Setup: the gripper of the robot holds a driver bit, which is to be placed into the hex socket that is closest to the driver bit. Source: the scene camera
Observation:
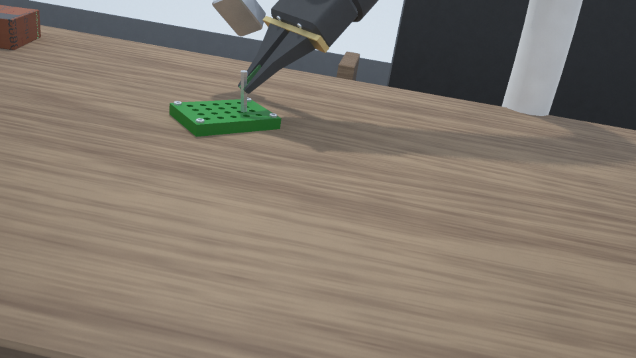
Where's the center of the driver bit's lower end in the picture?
[243, 111]
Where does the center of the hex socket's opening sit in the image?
[240, 111]
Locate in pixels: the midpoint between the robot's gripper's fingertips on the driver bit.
[242, 90]
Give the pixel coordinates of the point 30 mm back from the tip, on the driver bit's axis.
[244, 79]
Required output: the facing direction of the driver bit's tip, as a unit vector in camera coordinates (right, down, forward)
[-0.07, 0.90, 0.43]
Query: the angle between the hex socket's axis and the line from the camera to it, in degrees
72°
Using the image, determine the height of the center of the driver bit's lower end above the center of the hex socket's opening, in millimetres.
0.4 mm
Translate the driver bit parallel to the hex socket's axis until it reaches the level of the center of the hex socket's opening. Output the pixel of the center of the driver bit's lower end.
[243, 111]
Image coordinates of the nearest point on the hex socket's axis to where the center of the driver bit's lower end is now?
[240, 111]
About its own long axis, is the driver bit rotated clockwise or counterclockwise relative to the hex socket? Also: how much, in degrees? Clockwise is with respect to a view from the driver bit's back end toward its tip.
Unclear from this view: probably between 17° clockwise and 48° counterclockwise. I'd look again from closer, or from another side.
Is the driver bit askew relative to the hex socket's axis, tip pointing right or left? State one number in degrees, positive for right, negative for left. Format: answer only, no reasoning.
5
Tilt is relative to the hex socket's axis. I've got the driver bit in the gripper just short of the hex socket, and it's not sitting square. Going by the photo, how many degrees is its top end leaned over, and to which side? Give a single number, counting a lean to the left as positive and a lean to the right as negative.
5°
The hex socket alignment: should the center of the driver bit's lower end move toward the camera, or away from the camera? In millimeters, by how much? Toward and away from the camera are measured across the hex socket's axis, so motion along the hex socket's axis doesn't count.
Can't tell exactly from this view: probably between 3.0 mm toward and 10.0 mm away. A closer look or another angle would help.
